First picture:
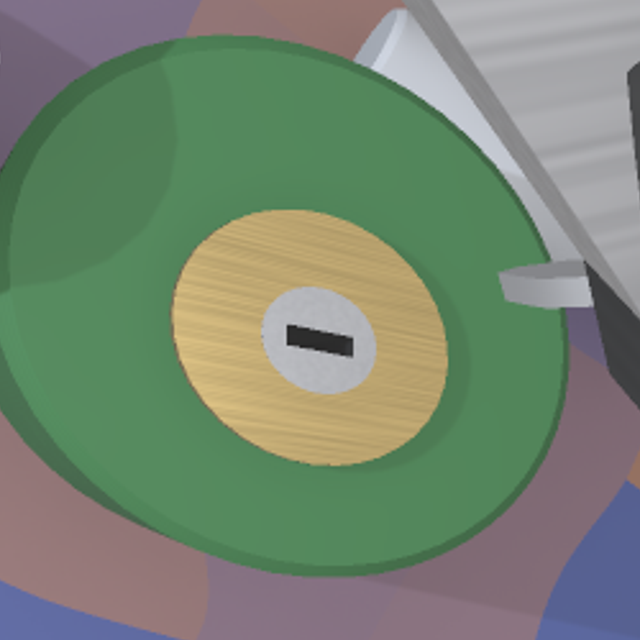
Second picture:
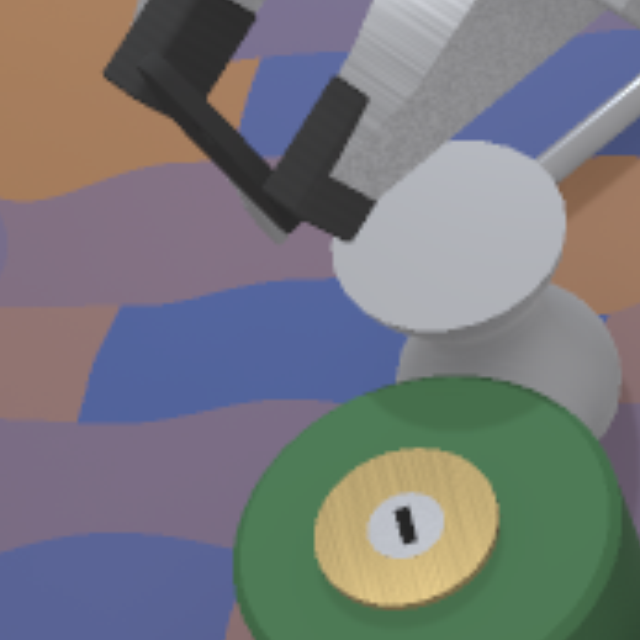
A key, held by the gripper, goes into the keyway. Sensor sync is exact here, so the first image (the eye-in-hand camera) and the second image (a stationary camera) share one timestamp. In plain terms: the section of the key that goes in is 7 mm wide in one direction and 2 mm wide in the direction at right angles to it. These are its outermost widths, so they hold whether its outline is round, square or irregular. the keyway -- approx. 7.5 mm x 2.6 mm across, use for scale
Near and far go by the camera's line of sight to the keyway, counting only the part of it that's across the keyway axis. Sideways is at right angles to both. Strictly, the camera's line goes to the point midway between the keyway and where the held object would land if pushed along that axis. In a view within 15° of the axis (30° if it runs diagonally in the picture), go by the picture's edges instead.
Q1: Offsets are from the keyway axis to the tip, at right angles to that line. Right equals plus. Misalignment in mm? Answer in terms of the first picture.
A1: -6 mm
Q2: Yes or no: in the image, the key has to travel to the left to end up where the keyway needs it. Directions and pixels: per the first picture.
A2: No
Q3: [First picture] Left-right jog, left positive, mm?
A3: -6 mm
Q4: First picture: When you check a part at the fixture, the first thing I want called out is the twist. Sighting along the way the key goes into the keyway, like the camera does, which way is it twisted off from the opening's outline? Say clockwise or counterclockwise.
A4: counterclockwise
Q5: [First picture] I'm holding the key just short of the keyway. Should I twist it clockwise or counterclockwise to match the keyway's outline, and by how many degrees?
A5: Clockwise, 27 degrees.
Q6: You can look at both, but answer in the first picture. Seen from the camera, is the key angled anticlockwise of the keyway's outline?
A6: Yes
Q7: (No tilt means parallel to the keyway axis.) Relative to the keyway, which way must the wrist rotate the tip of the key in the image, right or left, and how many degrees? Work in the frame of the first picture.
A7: Right, 22 degrees
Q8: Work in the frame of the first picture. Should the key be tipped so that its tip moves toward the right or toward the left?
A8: Its tip should move toward the right.
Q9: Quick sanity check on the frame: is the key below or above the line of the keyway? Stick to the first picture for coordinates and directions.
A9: Above
